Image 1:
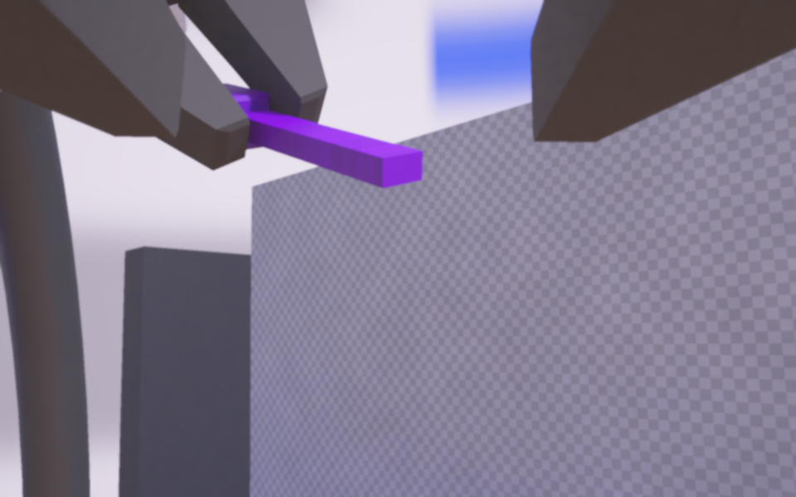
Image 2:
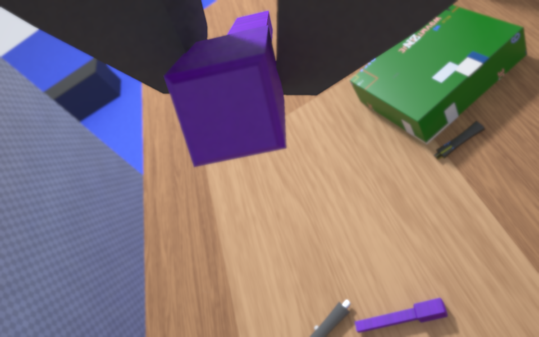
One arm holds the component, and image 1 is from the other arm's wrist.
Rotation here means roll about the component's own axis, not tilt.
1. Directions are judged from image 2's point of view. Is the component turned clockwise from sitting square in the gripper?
no

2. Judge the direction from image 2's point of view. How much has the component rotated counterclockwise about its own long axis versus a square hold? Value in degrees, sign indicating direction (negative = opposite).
13
